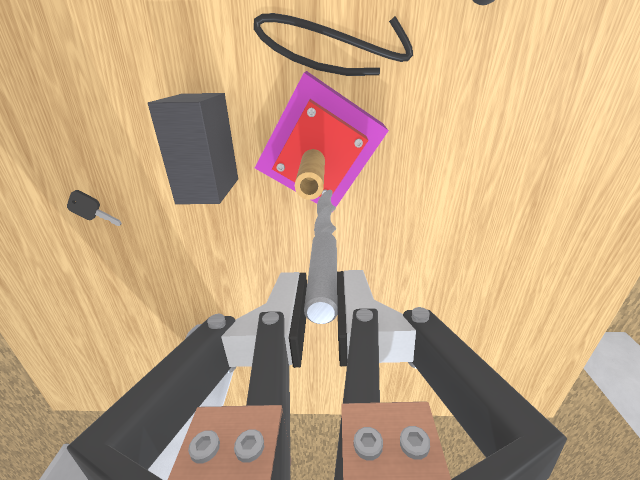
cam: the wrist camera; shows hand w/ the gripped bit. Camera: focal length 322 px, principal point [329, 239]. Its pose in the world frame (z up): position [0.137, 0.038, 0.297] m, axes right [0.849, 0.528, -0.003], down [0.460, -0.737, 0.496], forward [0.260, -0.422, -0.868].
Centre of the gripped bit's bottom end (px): [326, 197]
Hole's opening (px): [309, 186]
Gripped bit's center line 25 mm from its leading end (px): [326, 212]
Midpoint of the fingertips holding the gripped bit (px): [322, 284]
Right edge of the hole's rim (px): [318, 187]
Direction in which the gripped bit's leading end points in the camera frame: [0.01, -0.45, 0.89]
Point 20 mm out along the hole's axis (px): [307, 198]
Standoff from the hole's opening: 7.2 mm
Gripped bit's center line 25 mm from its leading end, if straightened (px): [326, 214]
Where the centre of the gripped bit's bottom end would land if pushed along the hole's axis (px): [326, 192]
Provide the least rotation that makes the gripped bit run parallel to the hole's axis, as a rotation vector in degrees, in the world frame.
[2, 2, 0]
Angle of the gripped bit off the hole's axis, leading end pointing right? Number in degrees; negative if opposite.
1
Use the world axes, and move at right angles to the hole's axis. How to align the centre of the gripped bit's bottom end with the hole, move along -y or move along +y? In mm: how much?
2.3 mm -y
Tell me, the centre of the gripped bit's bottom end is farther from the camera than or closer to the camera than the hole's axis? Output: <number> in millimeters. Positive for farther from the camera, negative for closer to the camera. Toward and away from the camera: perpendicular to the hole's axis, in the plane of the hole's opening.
3.1
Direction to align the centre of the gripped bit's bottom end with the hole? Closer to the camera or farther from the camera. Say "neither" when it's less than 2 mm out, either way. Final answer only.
Closer
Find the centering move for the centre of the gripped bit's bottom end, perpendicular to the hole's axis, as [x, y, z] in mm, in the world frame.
[-11.9, -2.3, 0.0]
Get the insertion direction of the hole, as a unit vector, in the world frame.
[0.00, 0.00, -1.00]
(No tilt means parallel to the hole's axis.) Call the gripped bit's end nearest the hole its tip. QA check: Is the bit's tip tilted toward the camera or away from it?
The tip is tilted 3° away from the camera.
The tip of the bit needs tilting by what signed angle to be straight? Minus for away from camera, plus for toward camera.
+3°
